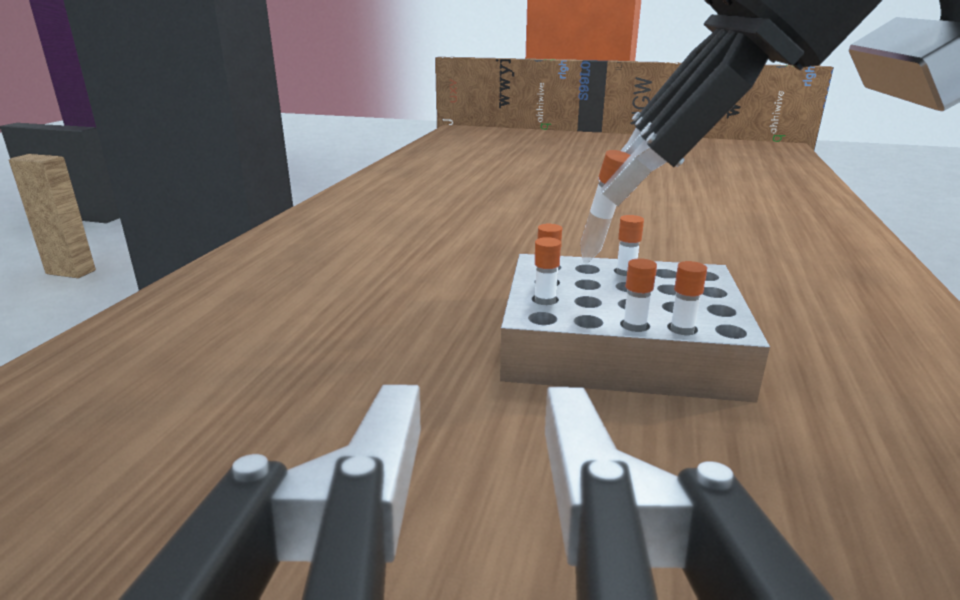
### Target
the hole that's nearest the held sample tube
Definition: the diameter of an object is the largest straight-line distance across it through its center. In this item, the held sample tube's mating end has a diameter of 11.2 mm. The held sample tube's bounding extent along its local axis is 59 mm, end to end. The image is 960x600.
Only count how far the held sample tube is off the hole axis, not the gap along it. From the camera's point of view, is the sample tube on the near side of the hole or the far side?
The near side.
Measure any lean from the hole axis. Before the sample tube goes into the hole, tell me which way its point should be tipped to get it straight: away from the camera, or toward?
Toward
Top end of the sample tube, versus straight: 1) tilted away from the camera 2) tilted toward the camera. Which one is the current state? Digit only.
2
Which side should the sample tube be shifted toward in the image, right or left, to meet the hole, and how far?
Right, 3.0 mm
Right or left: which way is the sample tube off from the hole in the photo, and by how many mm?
Left, 3.0 mm
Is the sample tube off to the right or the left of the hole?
It's off to the left.
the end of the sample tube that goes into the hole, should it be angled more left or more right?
right
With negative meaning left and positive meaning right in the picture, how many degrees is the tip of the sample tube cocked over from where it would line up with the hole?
-11°
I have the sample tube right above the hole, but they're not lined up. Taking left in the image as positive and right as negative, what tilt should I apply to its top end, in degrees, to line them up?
11°
